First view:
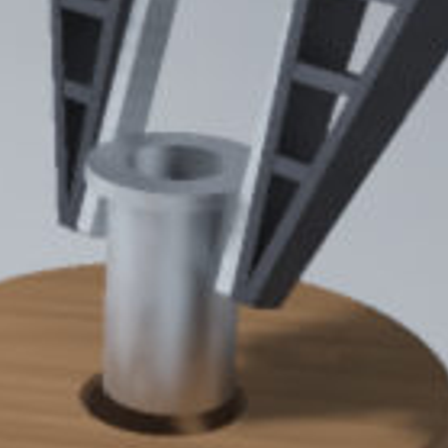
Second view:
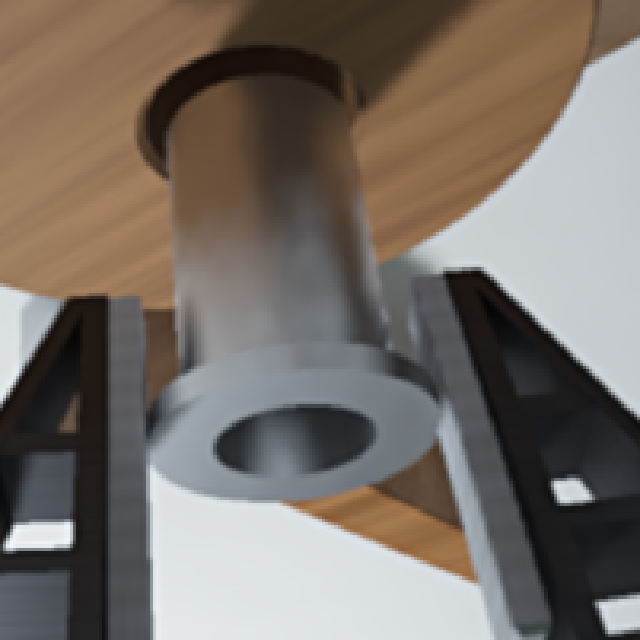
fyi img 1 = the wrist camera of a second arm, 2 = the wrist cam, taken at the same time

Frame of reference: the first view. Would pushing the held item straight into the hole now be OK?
Yes. It's lined up and straight, so push it straight in.
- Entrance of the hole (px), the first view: (162, 398)
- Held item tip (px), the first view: (168, 384)
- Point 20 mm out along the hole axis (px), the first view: (169, 240)
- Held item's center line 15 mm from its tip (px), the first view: (173, 267)
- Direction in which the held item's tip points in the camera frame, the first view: [0.01, 0.93, 0.37]
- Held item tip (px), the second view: (258, 139)
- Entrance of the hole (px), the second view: (252, 127)
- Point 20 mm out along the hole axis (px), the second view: (276, 331)
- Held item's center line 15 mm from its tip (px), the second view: (277, 290)
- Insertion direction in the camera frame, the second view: [-0.05, -0.78, 0.63]
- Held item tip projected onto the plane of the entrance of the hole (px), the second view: (257, 123)
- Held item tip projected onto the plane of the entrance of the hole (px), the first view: (167, 398)
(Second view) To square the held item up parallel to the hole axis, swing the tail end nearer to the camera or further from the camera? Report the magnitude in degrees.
0.0 degrees
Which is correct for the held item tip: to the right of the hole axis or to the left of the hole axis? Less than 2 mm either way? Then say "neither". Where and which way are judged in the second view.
neither
